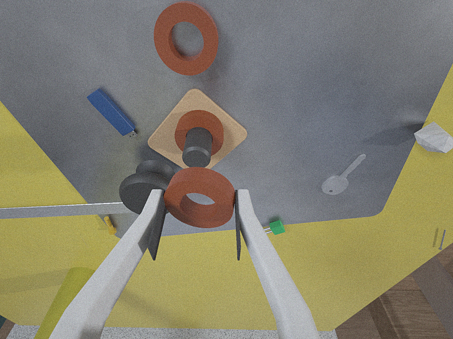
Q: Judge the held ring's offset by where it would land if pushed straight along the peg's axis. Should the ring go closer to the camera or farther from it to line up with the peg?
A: Farther
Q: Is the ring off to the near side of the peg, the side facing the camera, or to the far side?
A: near
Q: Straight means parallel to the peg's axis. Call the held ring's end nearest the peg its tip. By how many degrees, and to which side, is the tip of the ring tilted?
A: 8.5° to the right
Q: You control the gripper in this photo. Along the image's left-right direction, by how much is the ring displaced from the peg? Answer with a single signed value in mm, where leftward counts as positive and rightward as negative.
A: -7 mm
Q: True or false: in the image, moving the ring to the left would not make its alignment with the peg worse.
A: True
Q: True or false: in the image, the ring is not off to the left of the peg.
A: True
